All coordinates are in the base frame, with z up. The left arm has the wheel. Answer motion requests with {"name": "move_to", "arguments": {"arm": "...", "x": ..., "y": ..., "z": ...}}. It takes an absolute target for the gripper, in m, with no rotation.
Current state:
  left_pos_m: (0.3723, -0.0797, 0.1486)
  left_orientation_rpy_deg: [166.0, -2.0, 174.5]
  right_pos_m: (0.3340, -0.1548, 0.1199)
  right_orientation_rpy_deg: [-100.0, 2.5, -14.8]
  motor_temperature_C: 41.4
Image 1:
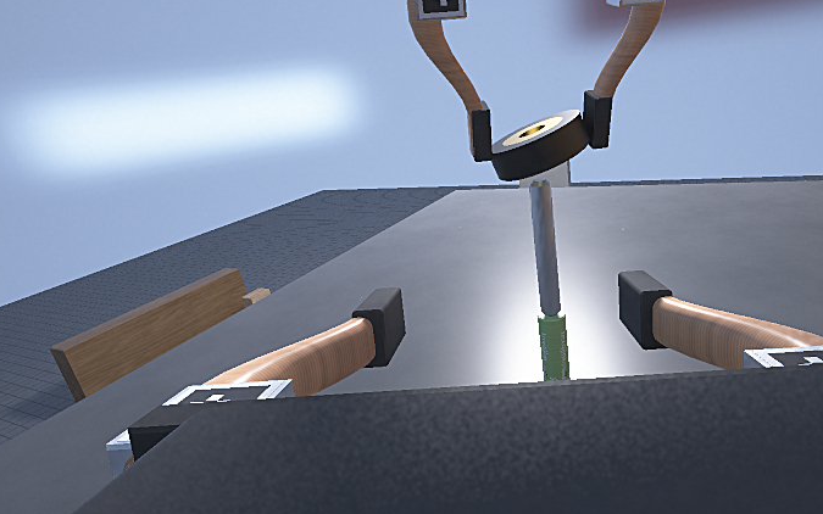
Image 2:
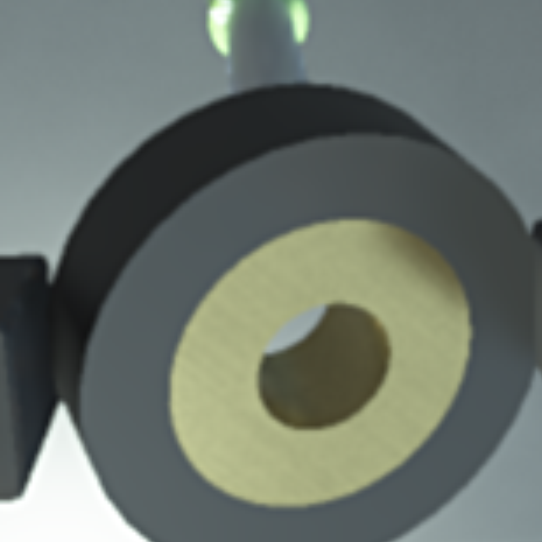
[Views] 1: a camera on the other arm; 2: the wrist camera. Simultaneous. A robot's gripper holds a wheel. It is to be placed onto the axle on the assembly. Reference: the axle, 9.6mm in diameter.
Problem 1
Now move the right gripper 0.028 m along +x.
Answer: {"name": "move_to", "arguments": {"arm": "right", "x": 0.3620, "y": -0.1548, "z": 0.1199}}
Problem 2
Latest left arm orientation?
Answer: [166.0, -2.0, 174.5]
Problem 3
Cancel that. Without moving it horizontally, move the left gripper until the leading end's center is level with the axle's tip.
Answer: {"name": "move_to", "arguments": {"arm": "left", "x": 0.3723, "y": -0.0797, "z": 0.1402}}
